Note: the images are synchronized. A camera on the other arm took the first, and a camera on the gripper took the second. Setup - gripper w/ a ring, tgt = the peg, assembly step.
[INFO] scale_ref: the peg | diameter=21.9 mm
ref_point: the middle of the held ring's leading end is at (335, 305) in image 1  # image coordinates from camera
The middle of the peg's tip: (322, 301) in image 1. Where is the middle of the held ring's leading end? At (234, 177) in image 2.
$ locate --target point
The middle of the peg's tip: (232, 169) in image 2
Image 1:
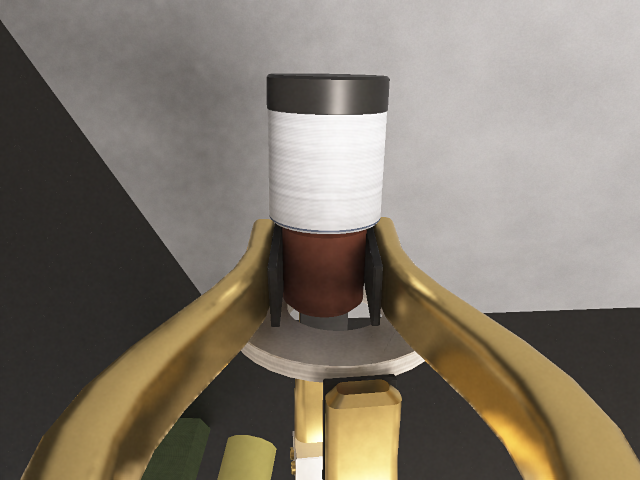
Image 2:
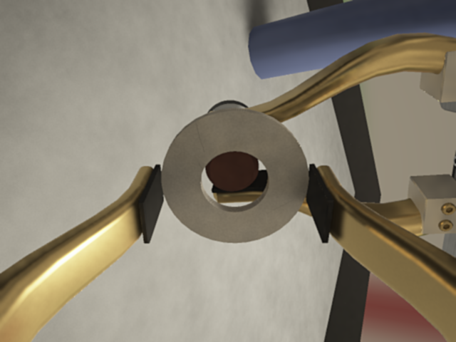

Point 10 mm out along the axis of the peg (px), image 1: (322, 333)
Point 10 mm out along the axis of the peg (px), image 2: (232, 179)
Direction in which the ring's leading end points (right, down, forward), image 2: [0.01, -0.43, 0.90]
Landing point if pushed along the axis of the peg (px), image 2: (234, 177)
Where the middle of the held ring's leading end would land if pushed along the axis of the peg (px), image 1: (336, 303)

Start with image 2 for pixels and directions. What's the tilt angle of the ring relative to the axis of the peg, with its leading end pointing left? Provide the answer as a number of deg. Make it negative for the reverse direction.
-1

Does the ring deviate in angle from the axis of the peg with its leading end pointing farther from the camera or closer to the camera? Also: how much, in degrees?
1 deg closer

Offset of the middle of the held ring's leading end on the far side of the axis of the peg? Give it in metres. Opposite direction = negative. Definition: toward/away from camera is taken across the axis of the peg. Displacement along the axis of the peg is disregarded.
0.0035

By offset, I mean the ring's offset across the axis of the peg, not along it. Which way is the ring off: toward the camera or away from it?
Away from the camera, 3.5 mm.

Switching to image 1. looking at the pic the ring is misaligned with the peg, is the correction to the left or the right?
to the left
